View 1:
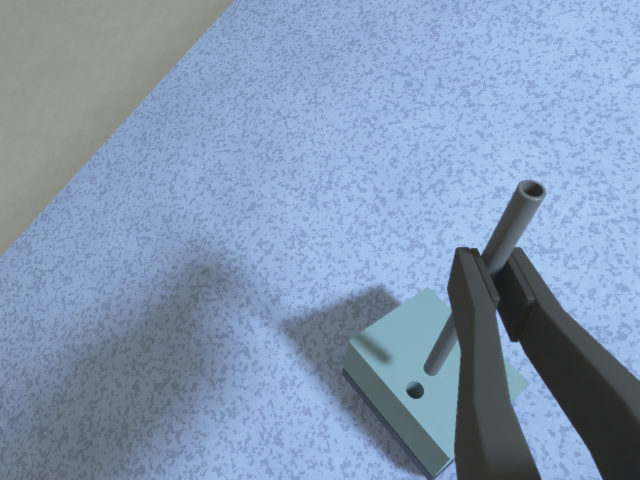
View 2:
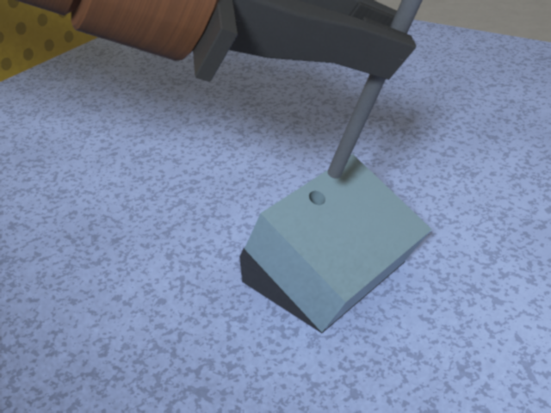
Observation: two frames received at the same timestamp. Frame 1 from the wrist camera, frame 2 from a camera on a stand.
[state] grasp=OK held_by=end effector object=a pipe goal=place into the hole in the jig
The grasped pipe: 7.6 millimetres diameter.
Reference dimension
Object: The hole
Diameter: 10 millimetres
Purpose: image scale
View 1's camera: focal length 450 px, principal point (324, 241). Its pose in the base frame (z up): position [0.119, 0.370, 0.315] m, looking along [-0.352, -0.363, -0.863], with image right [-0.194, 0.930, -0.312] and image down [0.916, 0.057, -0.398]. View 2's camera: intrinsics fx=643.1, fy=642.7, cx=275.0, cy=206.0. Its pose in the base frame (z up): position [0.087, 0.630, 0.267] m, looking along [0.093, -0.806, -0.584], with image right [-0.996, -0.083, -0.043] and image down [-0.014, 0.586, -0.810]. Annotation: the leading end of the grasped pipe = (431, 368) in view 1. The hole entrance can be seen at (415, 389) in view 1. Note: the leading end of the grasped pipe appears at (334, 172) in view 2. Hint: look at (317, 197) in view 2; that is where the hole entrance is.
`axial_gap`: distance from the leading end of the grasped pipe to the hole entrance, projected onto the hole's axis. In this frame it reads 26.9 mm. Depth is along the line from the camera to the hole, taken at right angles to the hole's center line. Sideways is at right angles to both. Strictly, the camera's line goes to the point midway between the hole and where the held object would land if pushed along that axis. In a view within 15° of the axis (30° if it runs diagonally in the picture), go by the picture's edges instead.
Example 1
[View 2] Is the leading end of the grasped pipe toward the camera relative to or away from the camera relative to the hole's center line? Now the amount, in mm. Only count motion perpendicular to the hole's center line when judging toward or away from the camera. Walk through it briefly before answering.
View 2: tip at (334, 172), hole at (317, 197)
View 1: tip at (431, 368), hole at (415, 389)
Let g be the gap along the axis, d the offset away from view 2's camera, and s the offset to the right in view 2
s ≈ 1.5 mm
In view 2 it looks 15.9 mm out along the axis: 0.66 g + 0.75 d = 15.9
In view 1 it looks 2.5 mm across the axis (right is positive): -1.0 d + 0.03 s = 2.5
Solving: g = 26.9 mm, d = -2.5 mm
Final answer: 2.5 mm toward
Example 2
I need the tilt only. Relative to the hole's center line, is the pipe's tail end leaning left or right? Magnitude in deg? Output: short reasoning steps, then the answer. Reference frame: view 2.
Tip at (334, 172)
50 mm back along its center line: (364, 106)
If it were straight, that would be at (370, 108)
The difference has a component of 6.6 px left
At about 2.14 px/mm, that's 6.6 / 2.14 = 3.1 mm
Its tail end leans asin(3.1 / 50) = 4° that way, so its tip points right
Final answer: 4° left
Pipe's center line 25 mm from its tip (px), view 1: (442, 347)
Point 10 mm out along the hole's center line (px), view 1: (418, 382)
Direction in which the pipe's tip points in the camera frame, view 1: [-0.02, 0.60, 0.80]
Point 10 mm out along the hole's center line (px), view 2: (323, 187)
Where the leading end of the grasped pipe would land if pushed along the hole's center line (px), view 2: (317, 202)
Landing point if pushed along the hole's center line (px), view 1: (420, 390)
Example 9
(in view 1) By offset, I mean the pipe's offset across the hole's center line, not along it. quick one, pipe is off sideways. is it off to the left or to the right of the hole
to the right
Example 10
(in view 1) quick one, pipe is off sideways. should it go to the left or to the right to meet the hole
to the left
